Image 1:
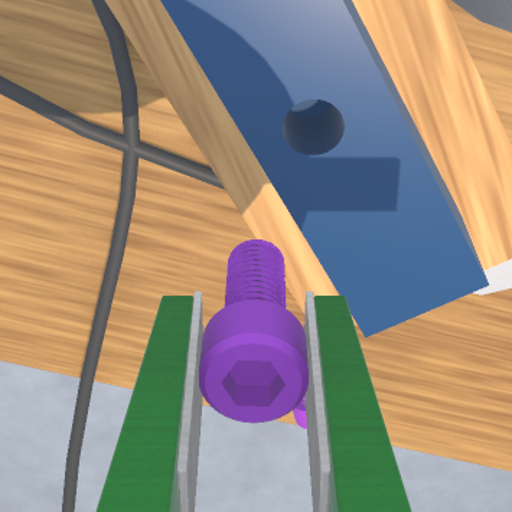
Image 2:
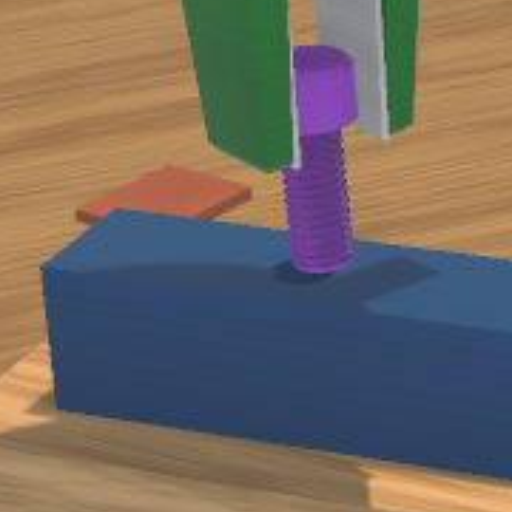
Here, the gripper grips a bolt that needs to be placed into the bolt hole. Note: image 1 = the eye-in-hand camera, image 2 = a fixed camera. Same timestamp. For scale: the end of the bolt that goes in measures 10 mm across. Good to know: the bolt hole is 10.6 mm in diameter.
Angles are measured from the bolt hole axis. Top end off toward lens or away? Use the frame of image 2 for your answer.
away

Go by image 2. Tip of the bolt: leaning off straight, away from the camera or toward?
Toward

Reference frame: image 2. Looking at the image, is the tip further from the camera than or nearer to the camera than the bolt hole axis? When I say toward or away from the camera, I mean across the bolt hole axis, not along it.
nearer

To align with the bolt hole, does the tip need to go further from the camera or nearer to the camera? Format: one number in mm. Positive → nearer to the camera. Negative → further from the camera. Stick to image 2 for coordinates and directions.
-22.3

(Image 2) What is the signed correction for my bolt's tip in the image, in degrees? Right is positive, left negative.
-2°

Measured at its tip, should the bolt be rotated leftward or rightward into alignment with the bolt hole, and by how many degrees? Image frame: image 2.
Leftward, 2°
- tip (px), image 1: x=256, y=263
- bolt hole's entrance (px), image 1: x=313, y=127
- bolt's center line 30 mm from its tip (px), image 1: x=253, y=372
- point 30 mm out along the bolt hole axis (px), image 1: x=325, y=216
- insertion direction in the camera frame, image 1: [0.00, -0.46, 0.89]
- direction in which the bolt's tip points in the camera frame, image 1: [0.01, -0.42, 0.91]
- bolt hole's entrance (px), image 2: x=303, y=270
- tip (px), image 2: x=323, y=261
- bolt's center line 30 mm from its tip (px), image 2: x=303, y=76
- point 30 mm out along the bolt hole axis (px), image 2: x=290, y=96
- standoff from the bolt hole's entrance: 11.1 mm
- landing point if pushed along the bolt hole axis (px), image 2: x=328, y=327
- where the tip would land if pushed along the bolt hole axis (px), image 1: x=256, y=229

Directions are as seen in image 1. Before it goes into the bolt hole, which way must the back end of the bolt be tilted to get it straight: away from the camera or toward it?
The back end must be tilted 3° away from the camera.
